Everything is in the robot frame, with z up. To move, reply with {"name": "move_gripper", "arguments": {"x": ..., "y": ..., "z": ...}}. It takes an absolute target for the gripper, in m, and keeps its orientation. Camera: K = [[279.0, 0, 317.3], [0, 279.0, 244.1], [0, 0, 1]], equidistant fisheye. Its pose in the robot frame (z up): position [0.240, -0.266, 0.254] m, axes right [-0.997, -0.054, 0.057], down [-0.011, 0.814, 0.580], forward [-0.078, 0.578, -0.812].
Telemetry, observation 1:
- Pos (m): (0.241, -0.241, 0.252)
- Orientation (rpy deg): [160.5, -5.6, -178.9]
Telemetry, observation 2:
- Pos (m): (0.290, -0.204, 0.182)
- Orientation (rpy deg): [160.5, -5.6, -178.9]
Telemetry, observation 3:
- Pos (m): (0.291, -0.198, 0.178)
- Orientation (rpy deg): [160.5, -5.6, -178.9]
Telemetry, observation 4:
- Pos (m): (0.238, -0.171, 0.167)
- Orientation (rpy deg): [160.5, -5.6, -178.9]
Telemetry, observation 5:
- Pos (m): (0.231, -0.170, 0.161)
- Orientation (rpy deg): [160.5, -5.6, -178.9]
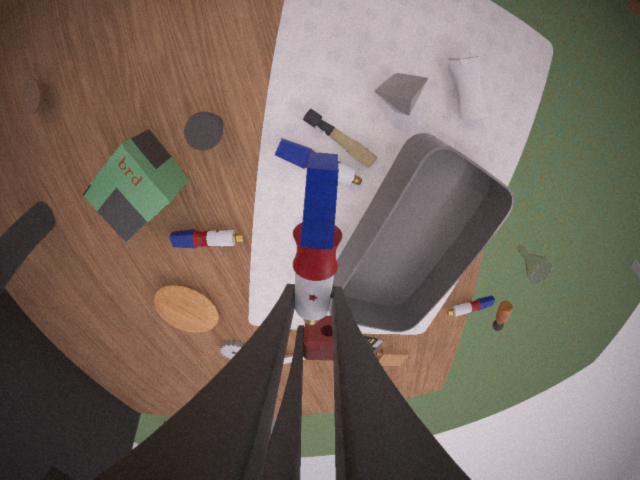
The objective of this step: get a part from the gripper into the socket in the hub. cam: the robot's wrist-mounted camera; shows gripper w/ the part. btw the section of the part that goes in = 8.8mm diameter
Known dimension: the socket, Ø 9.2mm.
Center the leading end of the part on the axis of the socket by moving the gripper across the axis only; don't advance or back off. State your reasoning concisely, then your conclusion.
Now at (0.231, -0.170, 0.161)
Move by (-0.011, 0.001, -0.009)
x: 0.231 - 0.011 = 0.220
y: -0.170 + 0.001 = -0.169
z: 0.161 - 0.009 = 0.152
Answer: {"name": "move_gripper", "arguments": {"x": 0.220, "y": -0.169, "z": 0.152}}
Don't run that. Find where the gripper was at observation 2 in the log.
(0.290, -0.204, 0.182)
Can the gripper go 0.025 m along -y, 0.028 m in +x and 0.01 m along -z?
{"name": "move_gripper", "arguments": {"x": 0.259, "y": -0.195, "z": 0.151}}
